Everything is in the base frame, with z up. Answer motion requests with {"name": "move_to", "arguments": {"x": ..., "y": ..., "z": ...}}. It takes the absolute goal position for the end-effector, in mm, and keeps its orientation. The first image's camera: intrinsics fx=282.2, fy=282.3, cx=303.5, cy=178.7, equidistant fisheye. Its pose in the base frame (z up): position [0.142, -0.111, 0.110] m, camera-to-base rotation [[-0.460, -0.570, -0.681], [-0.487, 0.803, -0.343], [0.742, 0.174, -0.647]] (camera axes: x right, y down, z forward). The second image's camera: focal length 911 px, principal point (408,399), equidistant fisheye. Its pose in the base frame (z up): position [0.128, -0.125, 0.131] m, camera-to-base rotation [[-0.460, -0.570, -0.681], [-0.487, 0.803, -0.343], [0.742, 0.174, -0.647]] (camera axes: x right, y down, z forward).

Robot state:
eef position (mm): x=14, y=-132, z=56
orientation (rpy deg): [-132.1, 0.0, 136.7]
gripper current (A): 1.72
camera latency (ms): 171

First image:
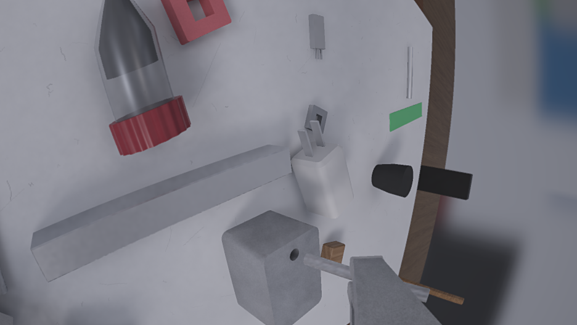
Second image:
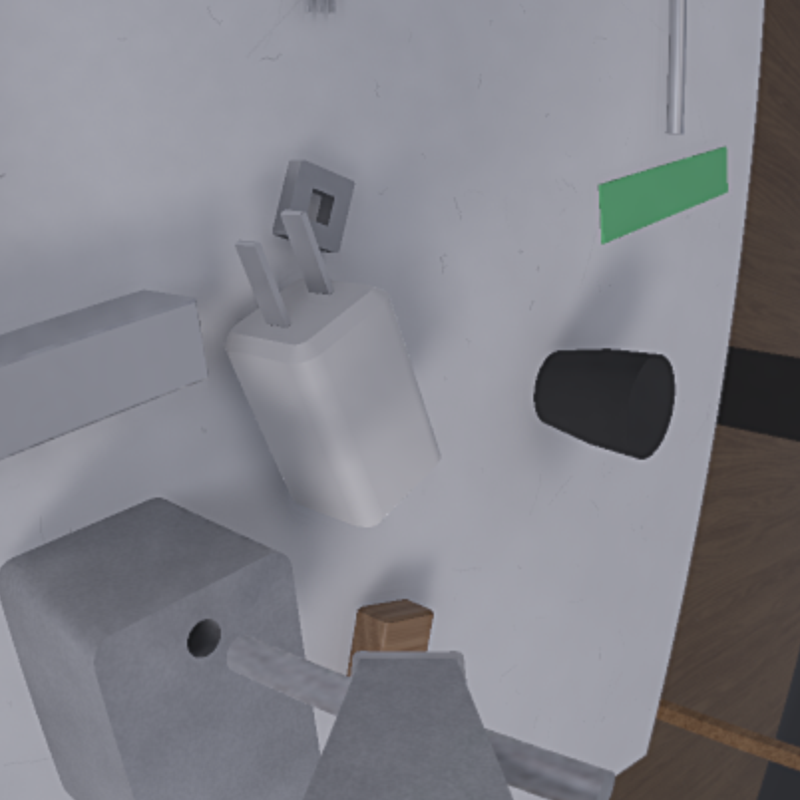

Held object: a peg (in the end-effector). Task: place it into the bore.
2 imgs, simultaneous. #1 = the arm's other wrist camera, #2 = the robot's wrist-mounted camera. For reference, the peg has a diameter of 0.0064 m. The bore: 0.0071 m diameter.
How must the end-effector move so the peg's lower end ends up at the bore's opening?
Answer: {"name": "move_to", "arguments": {"x": 16, "y": -131, "z": 49}}
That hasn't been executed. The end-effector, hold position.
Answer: {"name": "move_to", "arguments": {"x": 14, "y": -132, "z": 56}}
